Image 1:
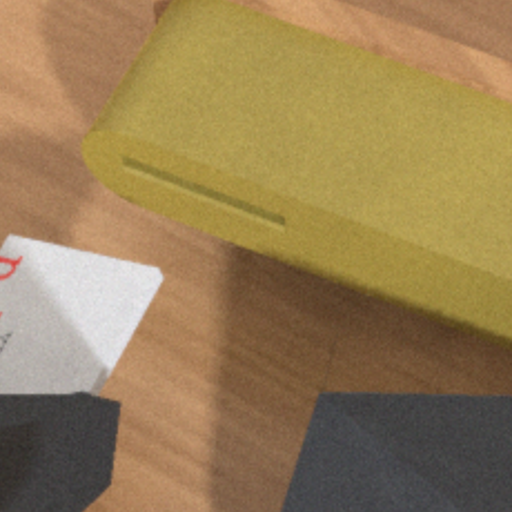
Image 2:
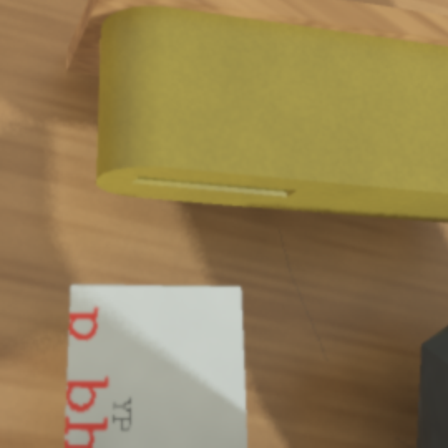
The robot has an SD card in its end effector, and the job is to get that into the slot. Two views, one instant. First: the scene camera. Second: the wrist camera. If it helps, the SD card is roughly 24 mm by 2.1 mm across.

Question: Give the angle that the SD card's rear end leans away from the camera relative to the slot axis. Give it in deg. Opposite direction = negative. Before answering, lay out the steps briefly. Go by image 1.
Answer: If it were straight, the SD card would be seen about 63° from end-on
It's seen about 65° from end-on
Its rear end leans 65 - 63 = 2° away from the camera, so its leading end points towards the camera
So: 2
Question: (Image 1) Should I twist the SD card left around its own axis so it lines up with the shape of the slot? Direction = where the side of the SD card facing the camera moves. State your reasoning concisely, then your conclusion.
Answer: Across its leading end, its midline runs from (12, 238) to (161, 272)
Matched to the slot, that would run from (6, 224) to (166, 285)
So it's rolled about 15° left
So: No
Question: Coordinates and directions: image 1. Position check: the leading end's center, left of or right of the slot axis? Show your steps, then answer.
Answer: Leading end at (86, 254), slot at (200, 192)
Gap along the axis ≈ 15.2 mm
Pushed straight in, it lands at (138, 170)
Its miss has a component of 64.2 px left
Scale that way ≈ 7.38 px/mm
Offset = 64.2 / 7.38 = 8.7 mm
So: Left
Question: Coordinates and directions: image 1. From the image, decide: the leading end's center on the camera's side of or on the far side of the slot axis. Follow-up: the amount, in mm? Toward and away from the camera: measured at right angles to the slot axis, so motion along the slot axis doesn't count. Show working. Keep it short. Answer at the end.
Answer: Image 1: leading end at (86, 254), slot at (200, 192)
Image 2: leading end at (155, 285), slot at (215, 186)
Let g be the gap along the axis, d the offset away from image 1's camera, and s the offset to the right in image 1
s ≈ -8.7 mm
In image 1 it looks 15.0 mm out along the axis: 0.87 g + 0.49 d + 0.01 s = 15.0
In image 2 it looks -9.0 mm across the axis (right is positive): -0.66 d + 0.75 s = -9.0
Solving: g = 15.2 mm, d = 3.8 mm
So: 3.8 mm to the far side
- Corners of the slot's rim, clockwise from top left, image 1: (119, 156), (281, 218), (282, 229), (120, 167)
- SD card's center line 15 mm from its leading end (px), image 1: (34, 344)
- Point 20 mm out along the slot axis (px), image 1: (131, 305)
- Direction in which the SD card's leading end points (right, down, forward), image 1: [0.42, -0.78, 0.47]
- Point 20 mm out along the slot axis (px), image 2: (220, 324)
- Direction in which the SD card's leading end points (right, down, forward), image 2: [0.01, -0.92, 0.40]
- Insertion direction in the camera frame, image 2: [0.01, -0.90, 0.44]
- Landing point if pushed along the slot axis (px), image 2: (155, 182)
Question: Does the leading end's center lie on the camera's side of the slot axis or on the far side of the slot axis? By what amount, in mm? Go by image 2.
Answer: 2.6 mm to the camera's side
